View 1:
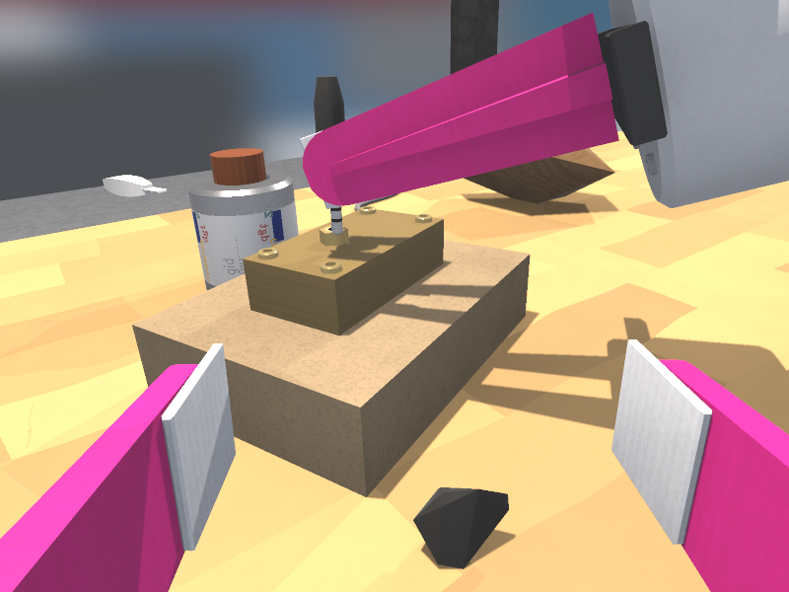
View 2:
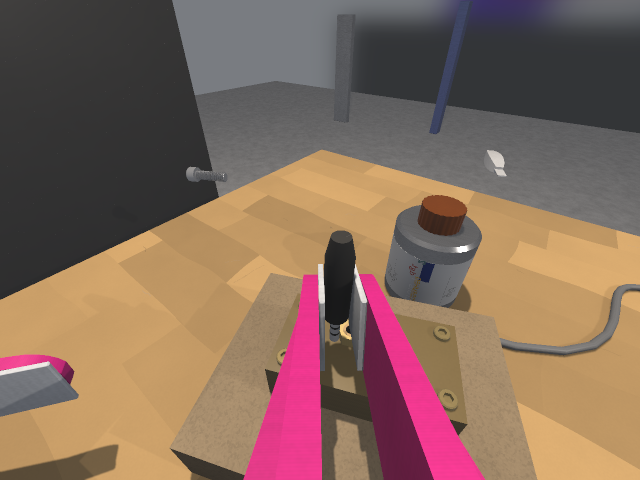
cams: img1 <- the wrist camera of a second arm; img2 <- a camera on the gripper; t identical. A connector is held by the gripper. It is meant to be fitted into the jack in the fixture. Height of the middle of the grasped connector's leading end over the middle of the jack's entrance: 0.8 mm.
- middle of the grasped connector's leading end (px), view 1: (337, 233)
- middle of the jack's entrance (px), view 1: (333, 229)
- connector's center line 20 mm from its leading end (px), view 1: (333, 169)
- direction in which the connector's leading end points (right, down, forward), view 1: [0.02, 0.91, 0.41]
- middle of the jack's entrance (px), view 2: (350, 329)
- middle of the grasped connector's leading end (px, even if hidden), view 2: (334, 338)
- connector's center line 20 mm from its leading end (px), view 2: (336, 302)
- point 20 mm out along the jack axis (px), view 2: (355, 293)
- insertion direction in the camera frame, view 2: [-0.01, 0.79, 0.61]
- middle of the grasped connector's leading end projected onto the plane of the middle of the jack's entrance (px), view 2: (333, 339)
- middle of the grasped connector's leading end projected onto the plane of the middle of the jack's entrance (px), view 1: (337, 236)

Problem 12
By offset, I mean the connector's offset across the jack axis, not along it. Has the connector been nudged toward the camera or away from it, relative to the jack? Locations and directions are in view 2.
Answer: Toward it

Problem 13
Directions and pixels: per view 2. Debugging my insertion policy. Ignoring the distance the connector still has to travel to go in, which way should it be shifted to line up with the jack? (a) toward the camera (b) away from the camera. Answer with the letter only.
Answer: b

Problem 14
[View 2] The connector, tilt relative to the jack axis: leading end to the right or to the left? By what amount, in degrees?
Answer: left, 0.4 degrees

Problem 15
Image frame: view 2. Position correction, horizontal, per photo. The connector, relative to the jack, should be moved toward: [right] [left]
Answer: Right
